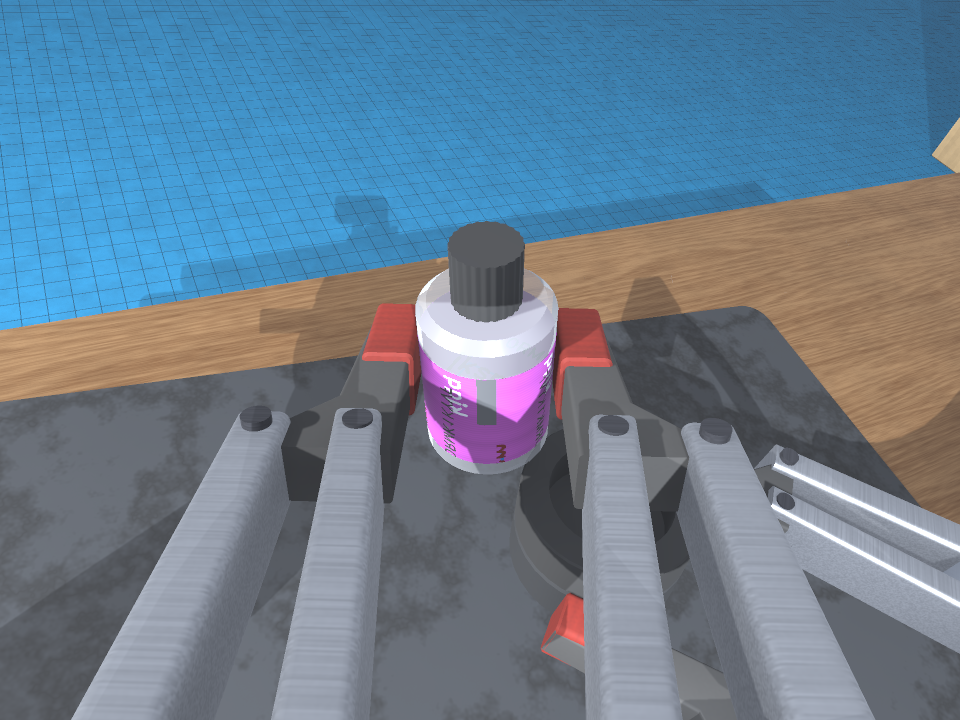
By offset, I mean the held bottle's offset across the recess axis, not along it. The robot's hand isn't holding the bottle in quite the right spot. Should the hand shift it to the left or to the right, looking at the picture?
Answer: It should shift it to the right.

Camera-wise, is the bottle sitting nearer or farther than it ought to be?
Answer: farther

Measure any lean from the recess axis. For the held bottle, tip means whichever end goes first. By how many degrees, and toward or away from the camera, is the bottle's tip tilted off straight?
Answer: 2 degrees, away from the camera.

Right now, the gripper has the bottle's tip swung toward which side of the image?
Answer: Right

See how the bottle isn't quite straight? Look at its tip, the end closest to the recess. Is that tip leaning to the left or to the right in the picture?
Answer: Right

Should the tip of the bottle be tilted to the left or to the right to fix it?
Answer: The tip should be tilted to the left.
